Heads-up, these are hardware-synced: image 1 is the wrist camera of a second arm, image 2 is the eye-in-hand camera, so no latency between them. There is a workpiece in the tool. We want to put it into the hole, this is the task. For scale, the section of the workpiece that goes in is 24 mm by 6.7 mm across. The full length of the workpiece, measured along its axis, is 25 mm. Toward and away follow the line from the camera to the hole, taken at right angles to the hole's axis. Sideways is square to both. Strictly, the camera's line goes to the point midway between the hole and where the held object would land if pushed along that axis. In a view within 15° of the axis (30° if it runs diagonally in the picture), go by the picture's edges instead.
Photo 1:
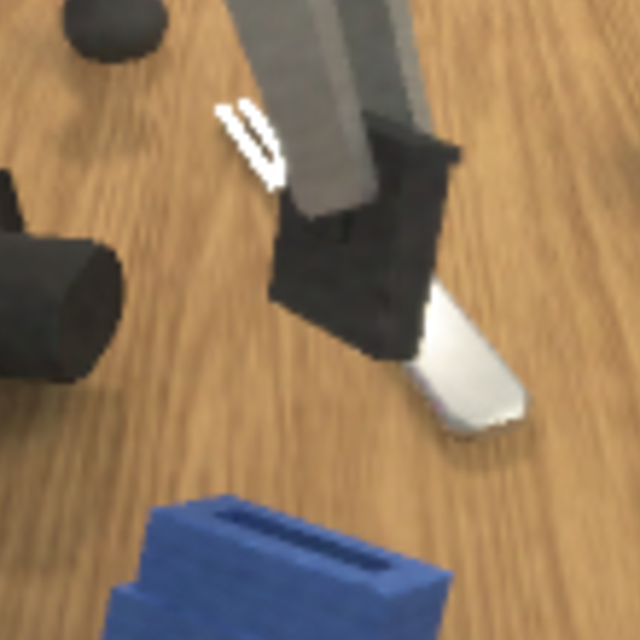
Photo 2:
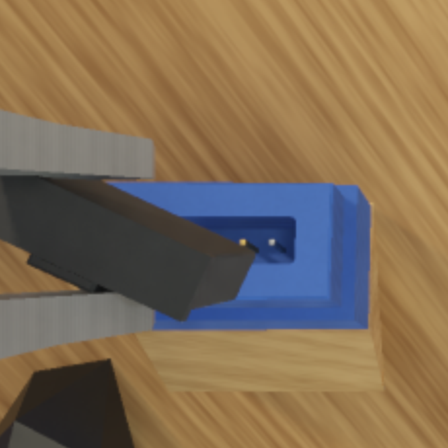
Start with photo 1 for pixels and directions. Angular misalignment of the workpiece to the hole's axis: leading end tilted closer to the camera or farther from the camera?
Farther
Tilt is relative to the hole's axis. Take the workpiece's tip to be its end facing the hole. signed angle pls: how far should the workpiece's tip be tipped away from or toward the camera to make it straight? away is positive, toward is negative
-9°
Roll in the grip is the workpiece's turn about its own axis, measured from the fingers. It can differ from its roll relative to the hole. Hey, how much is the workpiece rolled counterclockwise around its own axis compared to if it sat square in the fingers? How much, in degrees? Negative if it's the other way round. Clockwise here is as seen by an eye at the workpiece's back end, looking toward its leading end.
-25
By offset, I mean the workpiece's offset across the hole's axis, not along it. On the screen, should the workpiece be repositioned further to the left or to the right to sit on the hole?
It should be repositioned further to the right.
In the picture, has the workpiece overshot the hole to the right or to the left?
It has overshot to the left.
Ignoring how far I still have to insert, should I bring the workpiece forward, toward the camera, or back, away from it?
I should bring it back.
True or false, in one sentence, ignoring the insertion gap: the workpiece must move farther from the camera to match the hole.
True, it must move farther from the camera.
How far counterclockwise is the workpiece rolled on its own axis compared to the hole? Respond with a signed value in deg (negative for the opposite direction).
-25
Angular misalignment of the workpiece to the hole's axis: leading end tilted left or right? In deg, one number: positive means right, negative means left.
4
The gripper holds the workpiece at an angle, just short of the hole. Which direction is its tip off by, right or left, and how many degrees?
Right, 4 degrees
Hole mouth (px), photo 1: (304, 539)
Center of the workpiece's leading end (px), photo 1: (341, 328)
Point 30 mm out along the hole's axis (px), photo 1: (354, 308)
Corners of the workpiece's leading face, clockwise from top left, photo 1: (264, 298), (310, 297), (422, 359), (375, 362)
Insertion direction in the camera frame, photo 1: [-0.24, 0.95, 0.19]
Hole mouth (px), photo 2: (211, 240)
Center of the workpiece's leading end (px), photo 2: (155, 235)
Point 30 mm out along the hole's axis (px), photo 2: (143, 198)
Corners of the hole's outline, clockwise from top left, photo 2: (128, 216), (296, 216), (294, 263), (125, 263)
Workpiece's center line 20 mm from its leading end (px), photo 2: (96, 235)
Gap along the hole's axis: 27.8 mm
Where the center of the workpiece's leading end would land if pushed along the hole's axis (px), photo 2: (216, 268)
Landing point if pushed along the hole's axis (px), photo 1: (293, 546)
